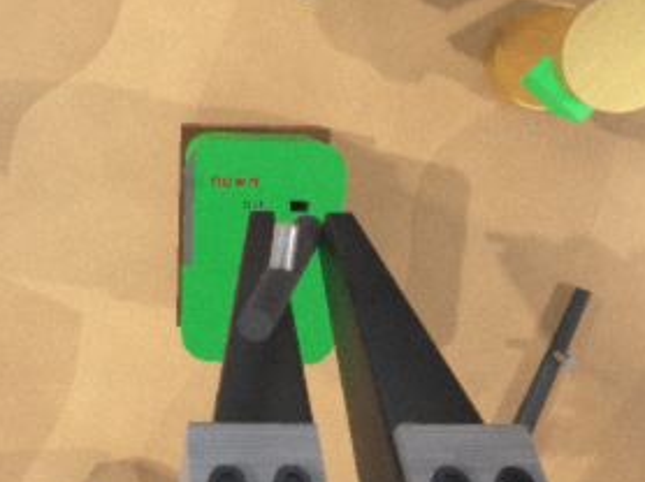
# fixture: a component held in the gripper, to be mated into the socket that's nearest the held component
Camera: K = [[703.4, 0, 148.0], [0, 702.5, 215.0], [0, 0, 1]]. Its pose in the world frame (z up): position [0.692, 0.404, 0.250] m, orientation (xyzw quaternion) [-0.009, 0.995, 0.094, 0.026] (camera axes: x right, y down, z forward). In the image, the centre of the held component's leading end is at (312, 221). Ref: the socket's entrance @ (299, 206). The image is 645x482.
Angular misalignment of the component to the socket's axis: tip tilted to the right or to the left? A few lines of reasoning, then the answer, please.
Tip at (312, 221)
50 mm back along its center line: (278, 281)
If it were straight, that would be at (375, 290)
The difference has a component of 94.5 px to the left
At about 7.21 px/mm, that's 94.5 / 7.21 = 13.1 mm
Its rear end leans asin(13.1 / 50) = 15° that way, so its tip points to the right
Answer: Right
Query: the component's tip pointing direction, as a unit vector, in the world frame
[-0.26, 0.01, -0.96]
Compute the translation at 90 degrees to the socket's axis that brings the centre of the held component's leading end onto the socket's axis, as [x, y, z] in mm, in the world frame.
[0.0, 0.0, 0.0]
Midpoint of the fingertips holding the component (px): (295, 226)
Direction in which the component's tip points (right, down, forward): [0.31, -0.17, 0.94]
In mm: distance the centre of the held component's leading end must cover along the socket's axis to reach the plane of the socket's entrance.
Unclear when looking along the axis: probably 5 to 22 mm. A look from the side would help.
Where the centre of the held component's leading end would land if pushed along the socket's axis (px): (299, 206)
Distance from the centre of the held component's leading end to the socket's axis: 0.0 mm
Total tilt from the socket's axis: 15°
